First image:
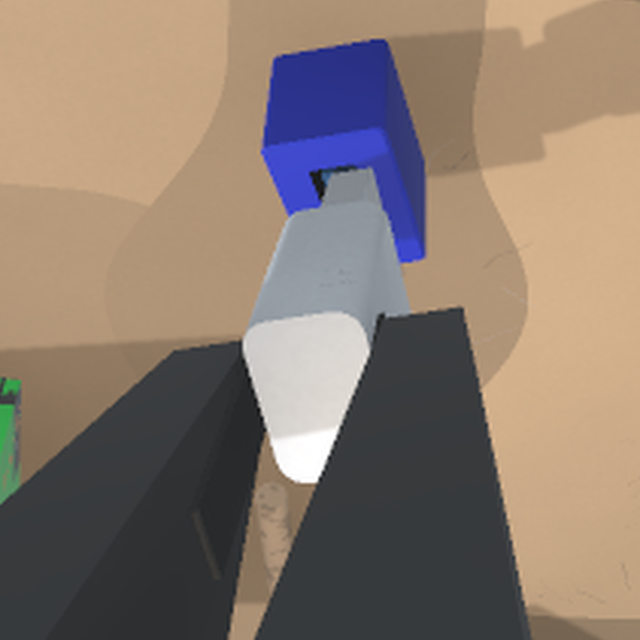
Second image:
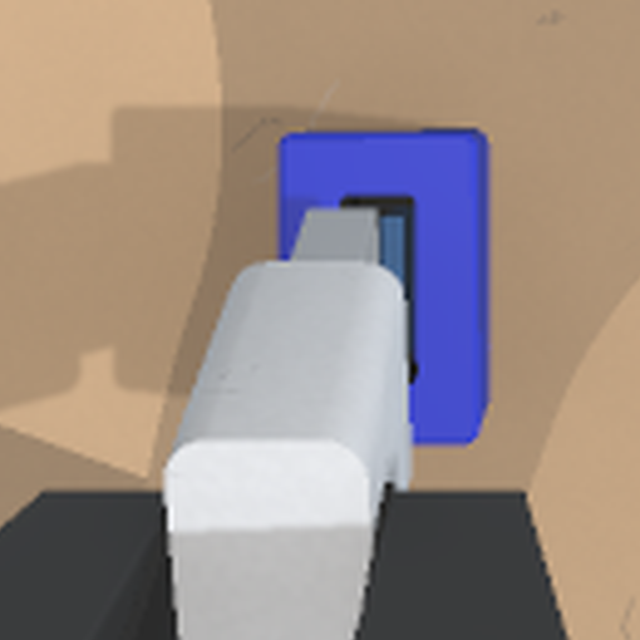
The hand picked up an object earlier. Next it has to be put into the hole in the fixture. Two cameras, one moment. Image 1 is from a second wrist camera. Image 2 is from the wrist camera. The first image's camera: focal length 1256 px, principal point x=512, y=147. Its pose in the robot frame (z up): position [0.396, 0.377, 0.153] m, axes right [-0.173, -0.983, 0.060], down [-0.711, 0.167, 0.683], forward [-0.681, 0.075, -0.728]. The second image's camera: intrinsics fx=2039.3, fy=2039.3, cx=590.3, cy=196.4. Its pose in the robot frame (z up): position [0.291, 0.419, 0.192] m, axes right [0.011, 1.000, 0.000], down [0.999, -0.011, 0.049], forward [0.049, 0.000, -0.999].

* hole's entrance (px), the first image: x=347, y=208
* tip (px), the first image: x=364, y=221
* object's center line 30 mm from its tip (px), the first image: x=324, y=381
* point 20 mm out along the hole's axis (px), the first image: x=340, y=359
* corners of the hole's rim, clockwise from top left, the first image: x=308, y=171, x=355, y=163, x=384, y=243, x=339, y=250
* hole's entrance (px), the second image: x=378, y=290
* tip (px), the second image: x=346, y=292
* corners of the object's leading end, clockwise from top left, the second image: x=306, y=206, x=377, y=206, x=384, y=374, x=316, y=374
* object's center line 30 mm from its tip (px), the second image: x=281, y=549
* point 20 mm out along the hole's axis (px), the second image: x=340, y=324
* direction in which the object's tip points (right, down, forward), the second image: [0.00, -0.39, 0.92]
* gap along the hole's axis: 2.1 mm
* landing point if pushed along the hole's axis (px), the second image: x=350, y=288
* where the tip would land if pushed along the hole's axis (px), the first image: x=364, y=206

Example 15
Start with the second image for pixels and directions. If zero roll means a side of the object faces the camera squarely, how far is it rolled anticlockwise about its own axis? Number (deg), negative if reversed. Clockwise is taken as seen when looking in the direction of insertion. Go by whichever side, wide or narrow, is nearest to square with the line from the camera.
15

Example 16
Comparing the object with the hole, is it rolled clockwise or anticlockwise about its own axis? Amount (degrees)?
0°

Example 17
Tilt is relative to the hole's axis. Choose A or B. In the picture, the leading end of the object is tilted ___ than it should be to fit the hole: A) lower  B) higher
B

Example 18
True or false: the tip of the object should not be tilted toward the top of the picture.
True

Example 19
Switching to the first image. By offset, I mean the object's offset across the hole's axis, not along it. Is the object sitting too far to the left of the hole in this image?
No

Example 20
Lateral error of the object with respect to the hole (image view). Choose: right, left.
Right
